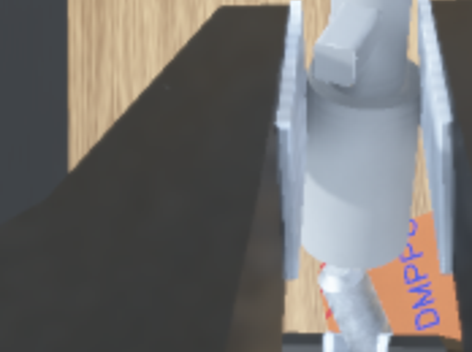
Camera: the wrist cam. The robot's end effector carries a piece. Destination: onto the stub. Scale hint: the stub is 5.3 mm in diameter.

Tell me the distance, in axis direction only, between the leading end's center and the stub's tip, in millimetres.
7.3 mm

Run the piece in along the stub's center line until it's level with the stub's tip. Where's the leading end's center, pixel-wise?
(374, 285)

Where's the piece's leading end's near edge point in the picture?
(367, 271)

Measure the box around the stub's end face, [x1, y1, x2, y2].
[325, 256, 352, 277]

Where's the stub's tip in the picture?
(338, 266)

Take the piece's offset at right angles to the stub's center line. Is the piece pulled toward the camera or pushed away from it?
pulled

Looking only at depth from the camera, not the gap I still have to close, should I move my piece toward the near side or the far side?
Toward the far side.

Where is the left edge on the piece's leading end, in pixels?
(299, 242)

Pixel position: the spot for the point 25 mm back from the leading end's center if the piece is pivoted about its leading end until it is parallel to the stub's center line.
(271, 41)

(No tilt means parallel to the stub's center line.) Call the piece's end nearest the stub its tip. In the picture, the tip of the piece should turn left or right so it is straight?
right

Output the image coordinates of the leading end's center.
(353, 235)
